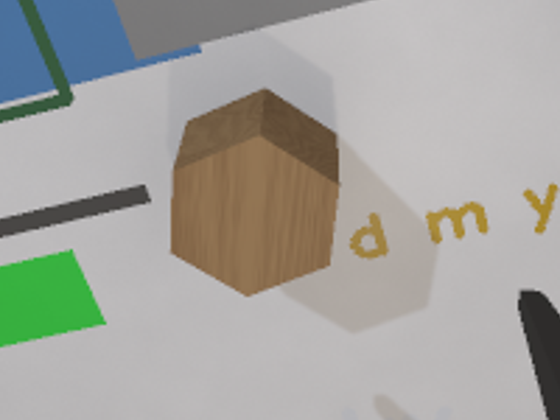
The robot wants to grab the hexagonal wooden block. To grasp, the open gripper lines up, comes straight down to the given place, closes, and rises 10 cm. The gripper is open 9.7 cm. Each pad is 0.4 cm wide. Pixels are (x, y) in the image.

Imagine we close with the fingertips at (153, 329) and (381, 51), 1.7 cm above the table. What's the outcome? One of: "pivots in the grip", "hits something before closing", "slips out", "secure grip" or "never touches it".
secure grip
